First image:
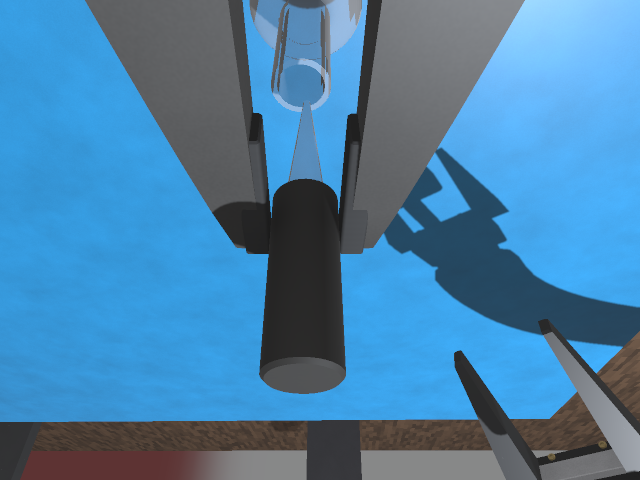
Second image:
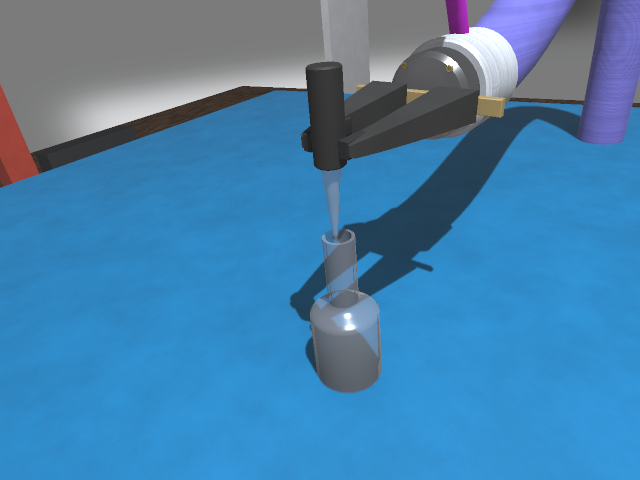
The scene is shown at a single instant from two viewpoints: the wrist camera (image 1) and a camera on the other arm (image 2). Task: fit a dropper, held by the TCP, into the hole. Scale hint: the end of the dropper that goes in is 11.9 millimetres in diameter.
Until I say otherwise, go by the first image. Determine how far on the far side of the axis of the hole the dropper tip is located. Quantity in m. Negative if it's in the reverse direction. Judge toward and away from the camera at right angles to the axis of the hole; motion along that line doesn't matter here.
+0.0053
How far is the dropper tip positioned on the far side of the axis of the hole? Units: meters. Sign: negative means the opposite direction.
+0.0053
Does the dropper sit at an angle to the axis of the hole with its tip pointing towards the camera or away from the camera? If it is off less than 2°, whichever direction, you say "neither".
neither
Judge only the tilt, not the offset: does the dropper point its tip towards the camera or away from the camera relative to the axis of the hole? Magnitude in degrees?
0.1° away
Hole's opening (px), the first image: (300, 86)
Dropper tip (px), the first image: (306, 102)
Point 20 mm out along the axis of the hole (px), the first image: (298, 121)
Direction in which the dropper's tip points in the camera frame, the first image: [0.00, -0.78, 0.63]
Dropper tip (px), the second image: (335, 238)
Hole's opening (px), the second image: (338, 236)
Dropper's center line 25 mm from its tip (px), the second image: (333, 202)
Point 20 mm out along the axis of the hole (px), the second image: (336, 208)
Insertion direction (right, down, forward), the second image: [0.09, 0.86, 0.50]
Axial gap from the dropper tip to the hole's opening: 0.0017 m
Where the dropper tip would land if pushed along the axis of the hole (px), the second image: (335, 241)
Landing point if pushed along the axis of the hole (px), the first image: (306, 99)
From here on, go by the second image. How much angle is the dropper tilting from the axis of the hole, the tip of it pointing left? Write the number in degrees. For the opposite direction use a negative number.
+0.8
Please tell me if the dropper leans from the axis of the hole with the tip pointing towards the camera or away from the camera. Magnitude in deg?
0.5° away
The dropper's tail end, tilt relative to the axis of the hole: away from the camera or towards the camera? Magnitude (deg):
0.5° towards
